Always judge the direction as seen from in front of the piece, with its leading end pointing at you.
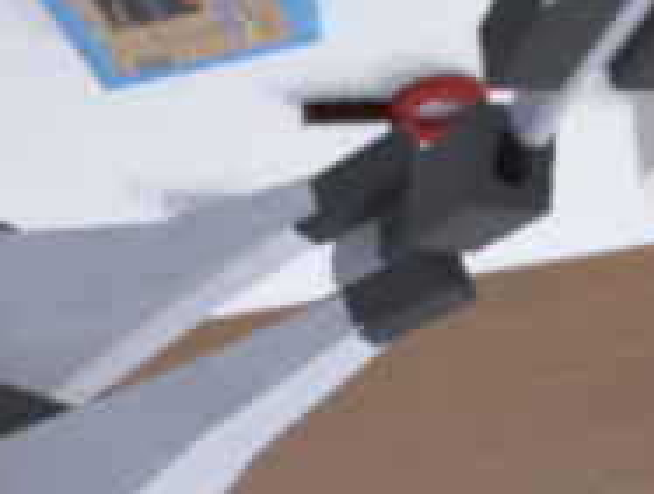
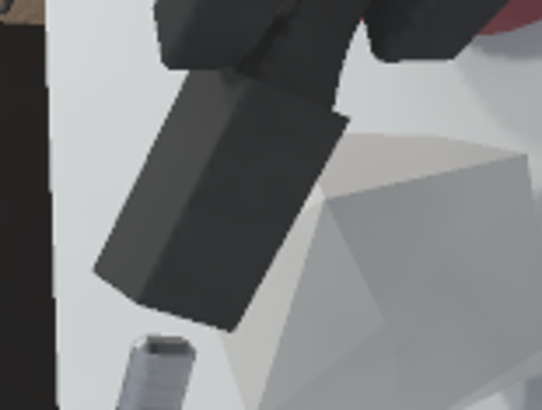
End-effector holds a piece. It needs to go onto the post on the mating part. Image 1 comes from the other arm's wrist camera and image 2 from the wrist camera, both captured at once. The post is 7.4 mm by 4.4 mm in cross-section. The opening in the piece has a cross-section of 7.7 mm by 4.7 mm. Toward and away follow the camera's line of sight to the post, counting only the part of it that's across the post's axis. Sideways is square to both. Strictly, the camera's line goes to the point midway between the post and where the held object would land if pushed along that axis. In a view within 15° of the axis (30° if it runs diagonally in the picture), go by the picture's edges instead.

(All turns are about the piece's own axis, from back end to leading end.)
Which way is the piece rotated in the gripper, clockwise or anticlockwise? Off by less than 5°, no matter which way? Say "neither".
Clockwise
